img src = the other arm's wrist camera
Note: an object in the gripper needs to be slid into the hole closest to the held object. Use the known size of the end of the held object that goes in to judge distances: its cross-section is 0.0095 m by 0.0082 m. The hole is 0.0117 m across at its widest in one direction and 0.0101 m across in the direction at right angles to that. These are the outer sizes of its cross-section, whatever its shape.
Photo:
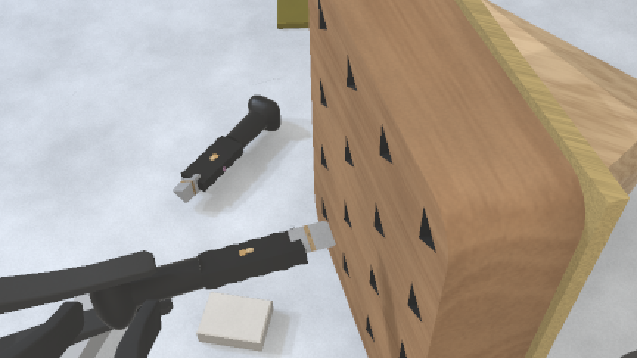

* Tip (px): x=331, y=237
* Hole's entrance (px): x=378, y=222
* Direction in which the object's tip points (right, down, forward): [0.96, -0.26, 0.09]
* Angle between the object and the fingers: 0 degrees
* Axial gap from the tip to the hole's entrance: 14.3 mm
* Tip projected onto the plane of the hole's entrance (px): x=375, y=226
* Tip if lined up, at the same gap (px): x=333, y=232
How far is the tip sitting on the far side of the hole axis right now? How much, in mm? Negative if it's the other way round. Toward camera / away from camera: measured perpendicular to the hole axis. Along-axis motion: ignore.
4.2
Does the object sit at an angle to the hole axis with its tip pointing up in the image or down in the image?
Up
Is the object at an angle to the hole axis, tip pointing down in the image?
No
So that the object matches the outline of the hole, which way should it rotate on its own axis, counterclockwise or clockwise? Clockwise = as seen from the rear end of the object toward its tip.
Clockwise
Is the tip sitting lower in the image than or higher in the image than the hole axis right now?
Lower
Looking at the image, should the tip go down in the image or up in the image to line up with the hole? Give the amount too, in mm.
Up, 1.2 mm
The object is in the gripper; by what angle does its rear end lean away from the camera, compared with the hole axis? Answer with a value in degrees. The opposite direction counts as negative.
1
